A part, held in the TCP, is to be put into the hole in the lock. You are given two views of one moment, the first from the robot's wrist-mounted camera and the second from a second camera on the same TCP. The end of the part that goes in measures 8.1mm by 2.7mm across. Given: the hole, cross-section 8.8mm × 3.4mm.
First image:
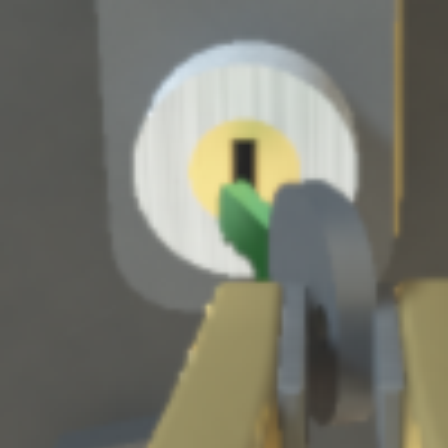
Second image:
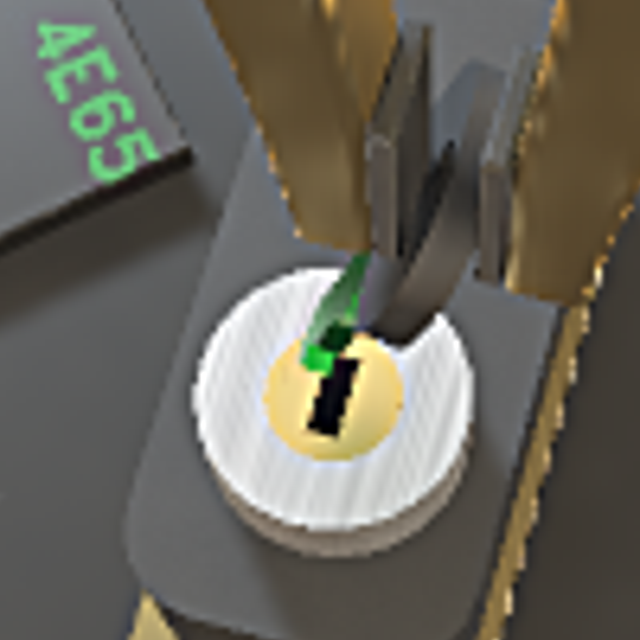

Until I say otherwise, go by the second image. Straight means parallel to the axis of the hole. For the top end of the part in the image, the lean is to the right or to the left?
right
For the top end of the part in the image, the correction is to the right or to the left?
left
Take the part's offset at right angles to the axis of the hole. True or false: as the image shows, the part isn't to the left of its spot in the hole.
False
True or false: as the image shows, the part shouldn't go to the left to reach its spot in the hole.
True
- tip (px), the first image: [227, 210]
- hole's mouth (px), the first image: [244, 172]
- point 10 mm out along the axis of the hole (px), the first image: [239, 200]
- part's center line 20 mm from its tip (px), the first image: [275, 257]
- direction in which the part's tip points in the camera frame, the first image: [-0.38, -0.31, 0.87]
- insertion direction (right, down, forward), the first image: [-0.07, -0.42, 0.90]
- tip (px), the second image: [313, 352]
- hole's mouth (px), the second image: [333, 395]
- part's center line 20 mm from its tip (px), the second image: [377, 275]
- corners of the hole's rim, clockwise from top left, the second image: [329, 351], [361, 359], [337, 439], [305, 430]
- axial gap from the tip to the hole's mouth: 13 mm
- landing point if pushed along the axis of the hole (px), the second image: [320, 394]
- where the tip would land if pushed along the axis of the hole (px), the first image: [234, 175]
